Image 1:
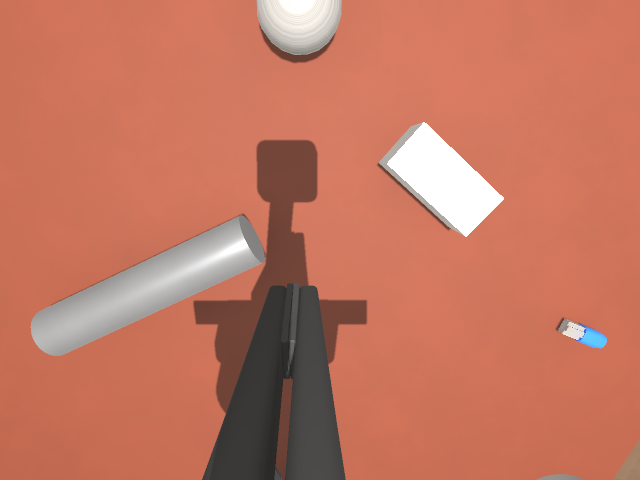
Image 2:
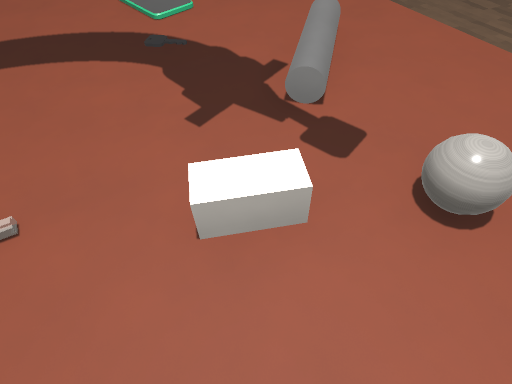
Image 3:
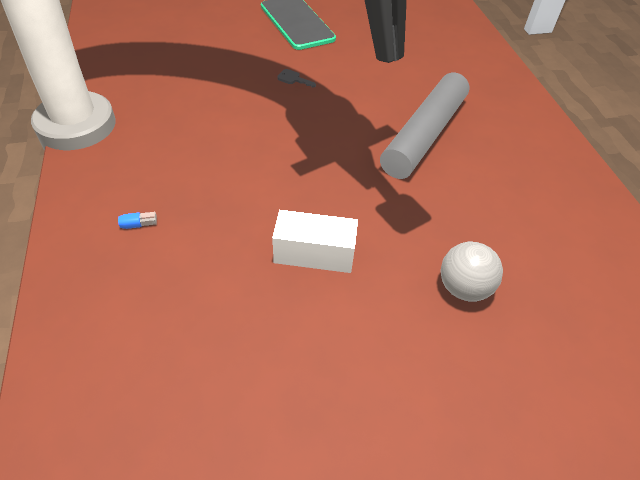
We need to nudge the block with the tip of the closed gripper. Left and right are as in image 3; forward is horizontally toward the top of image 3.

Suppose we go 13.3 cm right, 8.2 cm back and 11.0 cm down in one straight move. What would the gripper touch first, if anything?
Nothing
